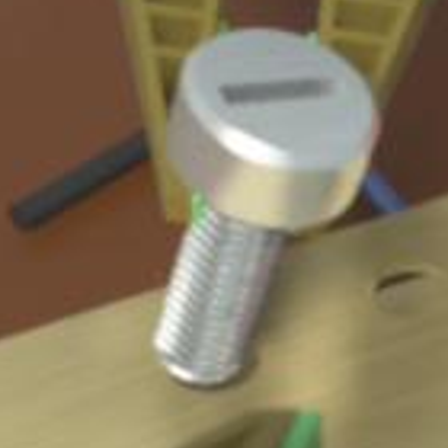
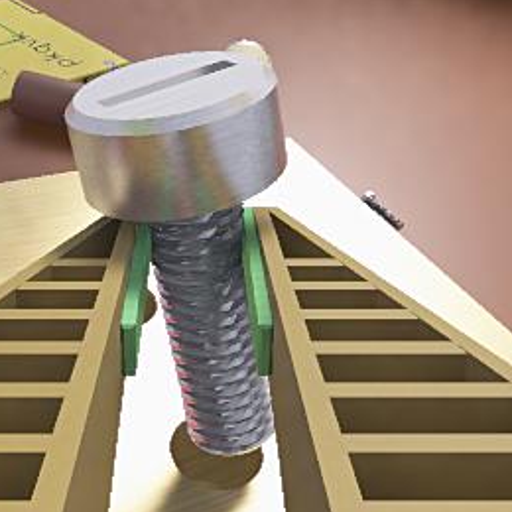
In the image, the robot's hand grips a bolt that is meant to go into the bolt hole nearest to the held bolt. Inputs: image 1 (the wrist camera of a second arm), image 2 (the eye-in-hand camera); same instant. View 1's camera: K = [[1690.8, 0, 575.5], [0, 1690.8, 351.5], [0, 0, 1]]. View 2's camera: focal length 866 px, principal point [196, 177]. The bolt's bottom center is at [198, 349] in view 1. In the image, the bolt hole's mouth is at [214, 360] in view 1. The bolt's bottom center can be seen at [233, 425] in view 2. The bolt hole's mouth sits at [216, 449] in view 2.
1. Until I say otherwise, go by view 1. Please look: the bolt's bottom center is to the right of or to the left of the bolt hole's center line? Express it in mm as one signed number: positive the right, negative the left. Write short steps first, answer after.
Bottom at [198, 349], bolt hole at [214, 360]
Gap along the axis ≈ 4.3 mm
Pushed straight in, it lands at [200, 367]
Its miss has a component of 14.7 px to the left
Scale that way ≈ 5.78 px/mm
Offset = 14.7 / 5.78 = 2.5 mm
Answer: -2.5

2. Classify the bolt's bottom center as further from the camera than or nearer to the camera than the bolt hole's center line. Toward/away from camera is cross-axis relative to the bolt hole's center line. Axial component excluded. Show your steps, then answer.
View 1: bottom at [198, 349], bolt hole at [214, 360]
View 2: bottom at [233, 425], bolt hole at [216, 449]
Let g be the gap along the axis, d the offset away from view 1's camera, and s the offset to the right in view 1
s ≈ -2.5 mm
In view 1 it looks 2.3 mm out along the axis: 0.76 g + 0.65 d = 2.3
In view 2 it looks 4.6 mm out along the axis: 0.66 g - 0.7 d - 0.26 s = 4.6
Solving: g = 4.3 mm, d = -1.5 mm
Answer: nearer

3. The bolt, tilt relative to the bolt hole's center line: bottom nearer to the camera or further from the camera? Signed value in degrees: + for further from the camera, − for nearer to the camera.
11

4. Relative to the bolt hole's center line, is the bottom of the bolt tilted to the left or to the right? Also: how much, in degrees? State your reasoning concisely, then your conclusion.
Bottom at [198, 349]
50 mm back along its center line: [267, 145]
If it were straight, that would be at [169, 105]
The difference has a component of 92.1 px to the right
At about 6.57 px/mm, that's 92.1 / 6.57 = 14.0 mm
Its back end leans asin(14.0 / 50) = 16° that way, so its bottom points to the left
Answer: 16° left
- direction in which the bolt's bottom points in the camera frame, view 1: [-0.37, 0.63, 0.69]
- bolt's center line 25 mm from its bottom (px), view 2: [209, 301]
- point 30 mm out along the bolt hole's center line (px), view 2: [247, 316]
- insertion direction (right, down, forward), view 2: [-0.14, 0.84, 0.52]
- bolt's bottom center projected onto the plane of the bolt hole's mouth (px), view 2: [229, 442]
